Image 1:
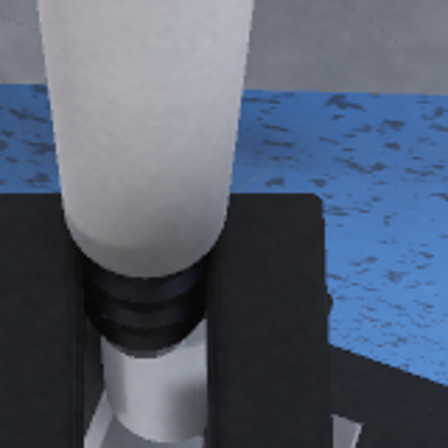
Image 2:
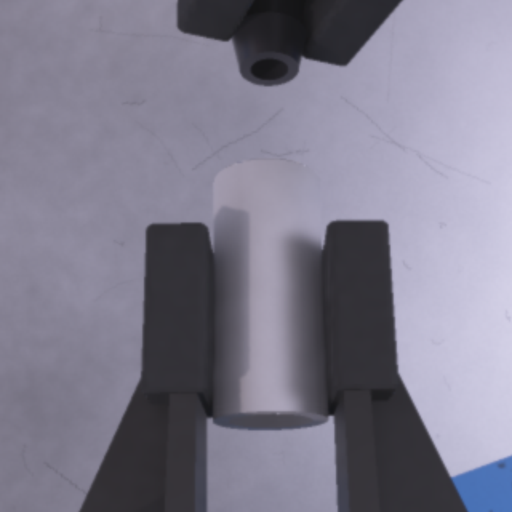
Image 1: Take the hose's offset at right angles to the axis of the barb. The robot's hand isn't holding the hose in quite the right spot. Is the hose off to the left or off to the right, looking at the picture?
It's off to the right.
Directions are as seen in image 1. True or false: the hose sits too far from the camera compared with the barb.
True
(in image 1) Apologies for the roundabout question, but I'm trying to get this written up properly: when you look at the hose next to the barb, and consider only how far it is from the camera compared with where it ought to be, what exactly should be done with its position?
Move it closer to the camera
